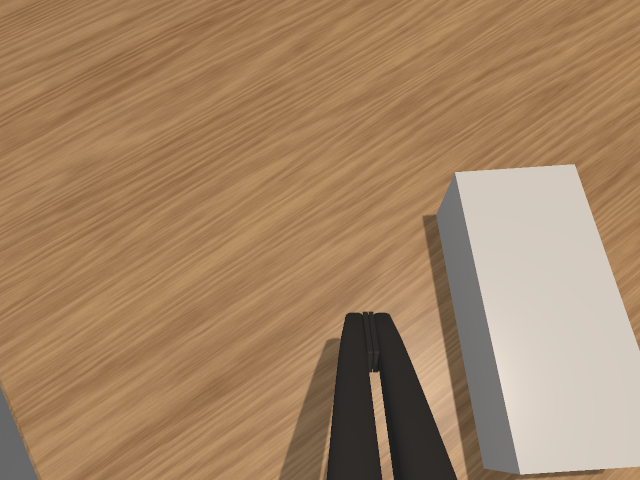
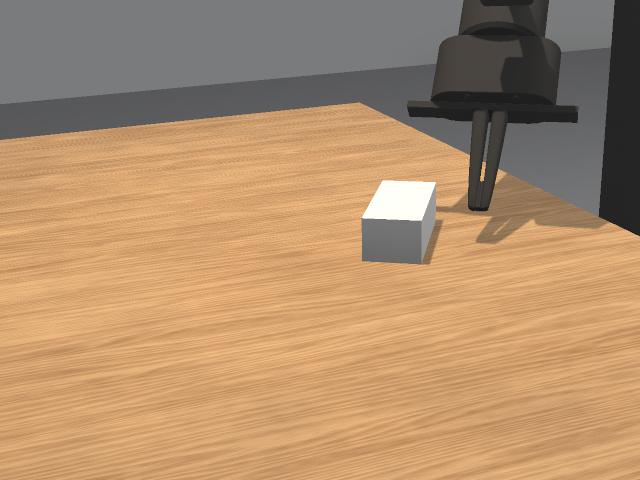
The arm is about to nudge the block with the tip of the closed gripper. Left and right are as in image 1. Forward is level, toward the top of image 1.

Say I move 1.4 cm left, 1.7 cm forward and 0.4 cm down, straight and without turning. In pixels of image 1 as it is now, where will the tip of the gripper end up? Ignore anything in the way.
(321, 272)

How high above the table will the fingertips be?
2.0 cm

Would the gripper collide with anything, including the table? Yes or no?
No
